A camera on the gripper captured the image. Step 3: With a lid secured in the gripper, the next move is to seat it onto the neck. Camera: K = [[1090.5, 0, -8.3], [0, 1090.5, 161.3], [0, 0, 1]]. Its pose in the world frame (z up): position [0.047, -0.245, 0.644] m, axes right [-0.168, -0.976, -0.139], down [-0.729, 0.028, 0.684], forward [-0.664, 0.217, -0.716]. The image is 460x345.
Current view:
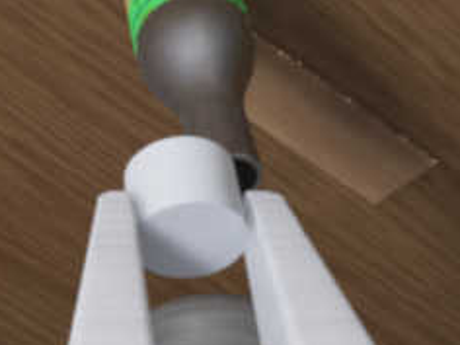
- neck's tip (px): x=230, y=179
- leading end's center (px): x=178, y=174
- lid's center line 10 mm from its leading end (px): x=187, y=223
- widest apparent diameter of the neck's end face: 69 px
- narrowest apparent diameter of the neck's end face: 48 px
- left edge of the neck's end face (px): x=196, y=187
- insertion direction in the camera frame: [-0.02, -0.66, 0.75]
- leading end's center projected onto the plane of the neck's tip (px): x=171, y=139
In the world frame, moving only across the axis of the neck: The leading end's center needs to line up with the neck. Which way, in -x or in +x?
-x
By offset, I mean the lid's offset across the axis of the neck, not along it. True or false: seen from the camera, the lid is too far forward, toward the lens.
True
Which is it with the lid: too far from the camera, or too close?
Too close to the camera, 11.5 mm.
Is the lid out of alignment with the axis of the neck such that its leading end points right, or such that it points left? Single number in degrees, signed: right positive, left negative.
2
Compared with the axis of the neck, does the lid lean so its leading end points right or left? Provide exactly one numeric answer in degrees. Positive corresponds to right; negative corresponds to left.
2
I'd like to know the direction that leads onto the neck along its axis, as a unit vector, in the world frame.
[-0.01, 0.16, -0.99]
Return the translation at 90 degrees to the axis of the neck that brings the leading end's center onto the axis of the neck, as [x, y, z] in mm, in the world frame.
[-10.5, -8.9, -1.3]
